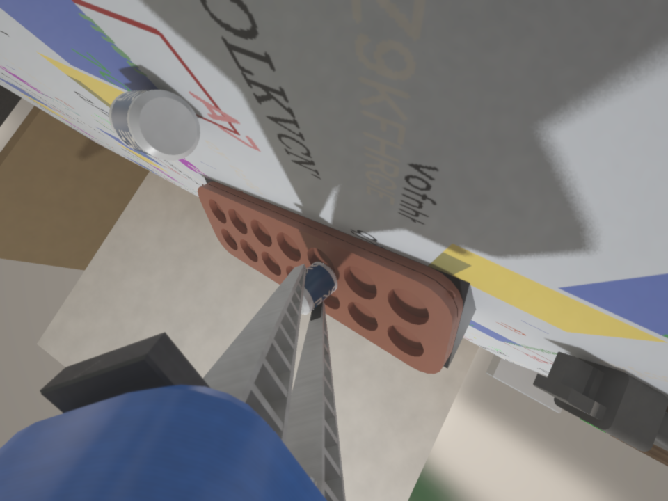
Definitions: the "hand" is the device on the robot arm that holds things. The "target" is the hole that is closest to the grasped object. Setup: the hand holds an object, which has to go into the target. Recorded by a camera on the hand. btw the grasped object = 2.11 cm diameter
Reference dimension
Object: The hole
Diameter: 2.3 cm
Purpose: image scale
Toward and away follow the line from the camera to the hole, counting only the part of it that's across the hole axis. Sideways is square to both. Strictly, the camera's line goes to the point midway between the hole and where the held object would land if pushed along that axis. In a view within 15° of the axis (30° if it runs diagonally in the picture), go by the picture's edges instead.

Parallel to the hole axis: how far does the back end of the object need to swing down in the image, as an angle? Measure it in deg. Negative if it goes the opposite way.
3

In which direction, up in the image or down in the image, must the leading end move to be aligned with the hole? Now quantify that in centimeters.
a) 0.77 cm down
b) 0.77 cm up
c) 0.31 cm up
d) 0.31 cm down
b

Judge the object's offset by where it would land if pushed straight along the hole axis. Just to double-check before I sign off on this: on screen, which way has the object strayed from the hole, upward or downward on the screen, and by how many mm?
Downward, 7.7 mm

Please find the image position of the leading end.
(326, 275)

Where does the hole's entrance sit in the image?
(320, 263)

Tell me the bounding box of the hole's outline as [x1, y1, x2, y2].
[307, 247, 335, 278]

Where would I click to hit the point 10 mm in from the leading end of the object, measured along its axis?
(315, 284)

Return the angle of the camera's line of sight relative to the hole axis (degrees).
60

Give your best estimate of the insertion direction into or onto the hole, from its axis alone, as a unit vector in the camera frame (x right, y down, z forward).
[0.64, -0.53, 0.55]

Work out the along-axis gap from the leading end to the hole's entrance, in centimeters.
0.20

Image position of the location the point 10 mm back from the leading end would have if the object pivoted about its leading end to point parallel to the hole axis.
(315, 284)

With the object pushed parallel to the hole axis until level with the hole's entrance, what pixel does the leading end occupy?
(328, 273)
